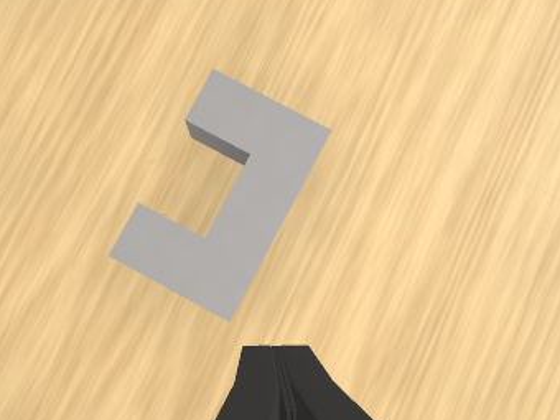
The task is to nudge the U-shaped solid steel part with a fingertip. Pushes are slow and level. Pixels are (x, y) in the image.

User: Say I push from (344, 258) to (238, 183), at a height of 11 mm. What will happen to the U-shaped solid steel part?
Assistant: It slides, and turns counterclockwise by about 25° (seen from above).
